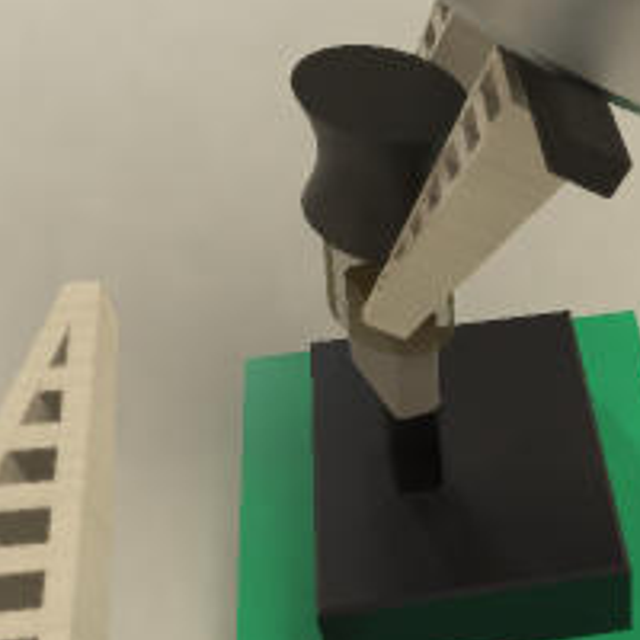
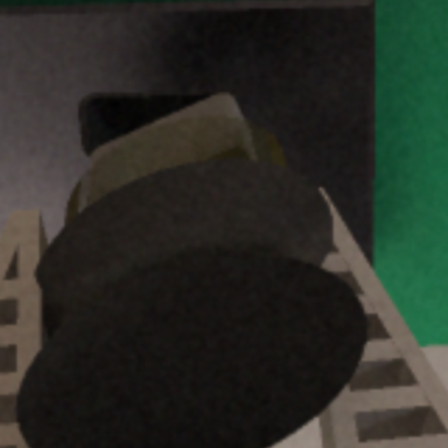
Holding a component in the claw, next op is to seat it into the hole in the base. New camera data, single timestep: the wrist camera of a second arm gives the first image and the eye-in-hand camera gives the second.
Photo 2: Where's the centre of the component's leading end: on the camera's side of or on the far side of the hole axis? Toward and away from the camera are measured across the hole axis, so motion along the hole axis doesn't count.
Camera's side

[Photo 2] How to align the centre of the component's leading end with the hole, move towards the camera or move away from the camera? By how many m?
0.003 m away

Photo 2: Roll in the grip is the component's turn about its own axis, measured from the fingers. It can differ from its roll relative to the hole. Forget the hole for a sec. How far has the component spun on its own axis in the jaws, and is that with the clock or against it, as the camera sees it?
21.7 degrees against the clock

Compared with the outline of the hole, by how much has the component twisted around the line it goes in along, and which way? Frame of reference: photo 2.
Anticlockwise, 21.7°.

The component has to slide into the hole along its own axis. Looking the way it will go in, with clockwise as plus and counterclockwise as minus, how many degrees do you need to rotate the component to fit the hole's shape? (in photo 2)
+21.7°

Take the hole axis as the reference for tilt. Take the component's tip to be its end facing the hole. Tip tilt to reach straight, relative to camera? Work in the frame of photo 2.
2.9° away from the camera.

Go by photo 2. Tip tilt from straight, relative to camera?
2.9° toward the camera.

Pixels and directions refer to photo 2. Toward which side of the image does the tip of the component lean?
Left

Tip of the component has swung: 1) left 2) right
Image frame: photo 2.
1
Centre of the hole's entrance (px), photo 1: (414, 442)
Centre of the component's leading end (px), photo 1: (394, 382)
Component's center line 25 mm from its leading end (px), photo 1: (388, 260)
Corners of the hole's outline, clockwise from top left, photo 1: (386, 403), (434, 396), (444, 485), (393, 492)
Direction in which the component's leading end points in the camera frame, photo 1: [-0.05, 0.81, 0.58]
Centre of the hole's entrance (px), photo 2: (161, 126)
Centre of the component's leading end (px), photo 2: (170, 143)
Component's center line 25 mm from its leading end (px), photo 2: (178, 229)
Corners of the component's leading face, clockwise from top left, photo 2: (90, 150), (226, 89), (249, 136), (116, 194)
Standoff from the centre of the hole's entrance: 0.013 m
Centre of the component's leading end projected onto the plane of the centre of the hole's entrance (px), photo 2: (177, 113)
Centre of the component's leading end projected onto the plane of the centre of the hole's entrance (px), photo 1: (402, 434)
